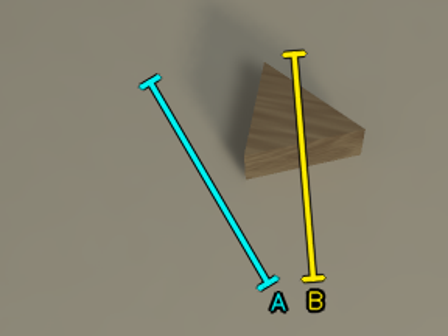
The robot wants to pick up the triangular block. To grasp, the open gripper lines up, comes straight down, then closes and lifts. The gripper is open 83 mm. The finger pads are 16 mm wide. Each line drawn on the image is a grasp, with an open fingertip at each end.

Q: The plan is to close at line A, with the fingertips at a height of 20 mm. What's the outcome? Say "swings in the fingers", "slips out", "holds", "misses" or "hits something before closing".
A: misses
